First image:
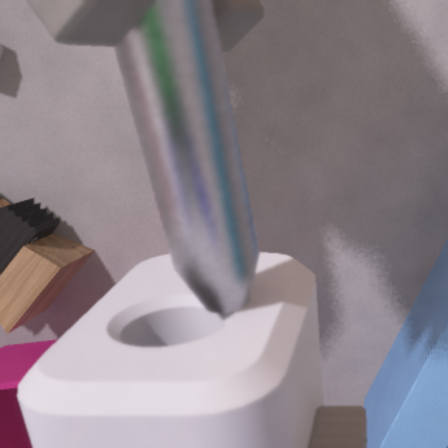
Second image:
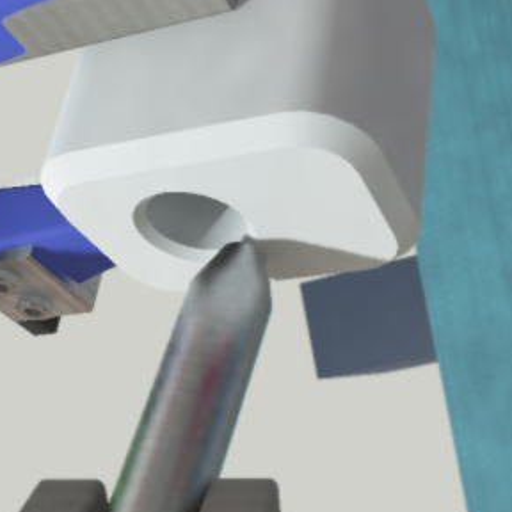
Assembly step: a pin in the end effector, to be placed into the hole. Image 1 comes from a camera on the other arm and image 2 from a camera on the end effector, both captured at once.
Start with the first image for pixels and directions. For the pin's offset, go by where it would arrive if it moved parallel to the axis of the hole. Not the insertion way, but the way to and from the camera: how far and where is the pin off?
2 mm too far from the camera
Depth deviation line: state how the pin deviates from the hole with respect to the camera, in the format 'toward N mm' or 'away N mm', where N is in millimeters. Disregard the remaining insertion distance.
away 2 mm
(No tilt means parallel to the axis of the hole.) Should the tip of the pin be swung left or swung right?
It should be swung left.
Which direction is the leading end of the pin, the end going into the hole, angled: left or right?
right
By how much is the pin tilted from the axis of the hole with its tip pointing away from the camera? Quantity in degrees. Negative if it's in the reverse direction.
5
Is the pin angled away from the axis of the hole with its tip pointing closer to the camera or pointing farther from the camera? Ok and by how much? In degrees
Farther, 5 deg
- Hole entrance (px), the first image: (172, 318)
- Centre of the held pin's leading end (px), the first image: (227, 301)
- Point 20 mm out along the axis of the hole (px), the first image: (142, 143)
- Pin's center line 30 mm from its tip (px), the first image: (165, 34)
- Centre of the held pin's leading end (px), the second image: (245, 255)
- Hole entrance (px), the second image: (195, 229)
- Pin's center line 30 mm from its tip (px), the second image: (164, 492)
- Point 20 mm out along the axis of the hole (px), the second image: (161, 387)
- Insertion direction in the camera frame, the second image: [0.08, -0.89, 0.44]
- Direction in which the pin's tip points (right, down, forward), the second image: [0.20, -0.87, 0.44]
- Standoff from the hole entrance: 0 mm
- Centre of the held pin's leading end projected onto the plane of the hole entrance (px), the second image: (245, 252)
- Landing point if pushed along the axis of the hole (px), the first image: (227, 305)
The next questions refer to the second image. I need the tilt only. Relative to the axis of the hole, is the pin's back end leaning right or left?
Left
